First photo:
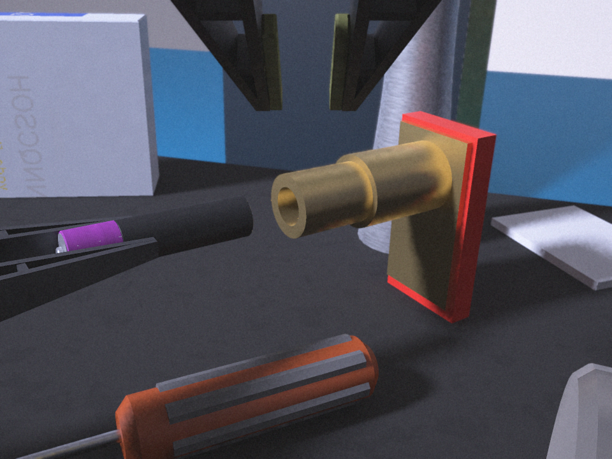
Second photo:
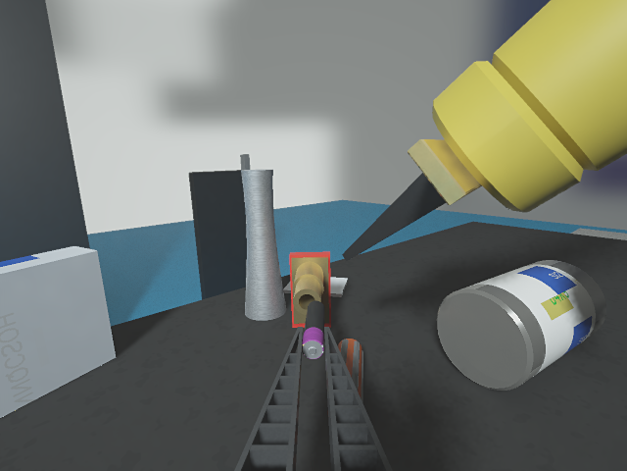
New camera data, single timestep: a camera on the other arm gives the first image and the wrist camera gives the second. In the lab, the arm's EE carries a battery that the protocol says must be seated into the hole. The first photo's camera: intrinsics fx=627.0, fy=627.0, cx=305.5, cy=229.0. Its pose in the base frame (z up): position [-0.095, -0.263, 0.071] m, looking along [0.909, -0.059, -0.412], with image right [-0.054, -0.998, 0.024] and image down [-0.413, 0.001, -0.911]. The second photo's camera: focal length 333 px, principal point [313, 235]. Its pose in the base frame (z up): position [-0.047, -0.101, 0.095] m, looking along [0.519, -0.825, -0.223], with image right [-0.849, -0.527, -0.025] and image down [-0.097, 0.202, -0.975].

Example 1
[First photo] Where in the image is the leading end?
[244, 215]

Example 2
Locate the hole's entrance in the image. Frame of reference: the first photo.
[288, 206]

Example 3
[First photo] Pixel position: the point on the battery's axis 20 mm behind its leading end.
[169, 231]

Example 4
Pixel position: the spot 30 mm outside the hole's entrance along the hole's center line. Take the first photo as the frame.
[186, 229]

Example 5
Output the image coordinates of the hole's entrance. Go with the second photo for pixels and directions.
[307, 302]

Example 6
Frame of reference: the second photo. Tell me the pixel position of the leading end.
[316, 308]

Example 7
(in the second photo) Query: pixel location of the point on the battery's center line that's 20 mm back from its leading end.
[314, 325]

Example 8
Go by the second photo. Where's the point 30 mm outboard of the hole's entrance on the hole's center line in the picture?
[304, 324]

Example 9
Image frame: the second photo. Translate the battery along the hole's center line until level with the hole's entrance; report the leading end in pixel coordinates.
[316, 297]

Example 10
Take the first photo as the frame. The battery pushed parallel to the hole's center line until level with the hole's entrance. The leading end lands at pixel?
[300, 203]

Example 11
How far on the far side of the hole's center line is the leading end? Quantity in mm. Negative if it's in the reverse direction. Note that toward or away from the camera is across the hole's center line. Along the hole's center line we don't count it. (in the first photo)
-7.1

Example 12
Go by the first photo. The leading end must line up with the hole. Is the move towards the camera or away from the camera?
away

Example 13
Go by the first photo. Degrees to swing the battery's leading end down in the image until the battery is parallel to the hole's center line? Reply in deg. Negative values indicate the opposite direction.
-1
